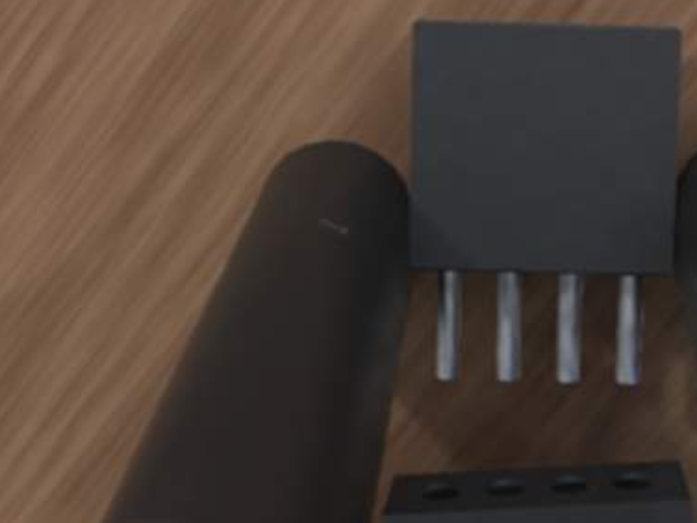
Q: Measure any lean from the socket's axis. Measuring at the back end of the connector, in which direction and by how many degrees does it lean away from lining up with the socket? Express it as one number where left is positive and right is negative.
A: -5°
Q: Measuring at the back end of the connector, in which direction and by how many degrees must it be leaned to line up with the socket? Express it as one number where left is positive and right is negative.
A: +5°
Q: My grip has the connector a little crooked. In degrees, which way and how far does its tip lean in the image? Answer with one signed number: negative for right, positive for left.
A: 5°
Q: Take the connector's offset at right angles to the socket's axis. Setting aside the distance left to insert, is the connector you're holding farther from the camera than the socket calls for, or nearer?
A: Farther
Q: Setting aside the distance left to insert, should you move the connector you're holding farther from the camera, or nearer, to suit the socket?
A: Nearer
